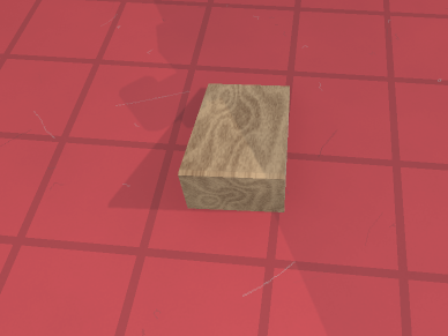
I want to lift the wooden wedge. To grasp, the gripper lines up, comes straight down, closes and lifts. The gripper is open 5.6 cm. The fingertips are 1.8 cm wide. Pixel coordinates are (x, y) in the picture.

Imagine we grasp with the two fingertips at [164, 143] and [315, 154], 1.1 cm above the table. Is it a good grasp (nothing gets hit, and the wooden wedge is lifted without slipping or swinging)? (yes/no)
yes
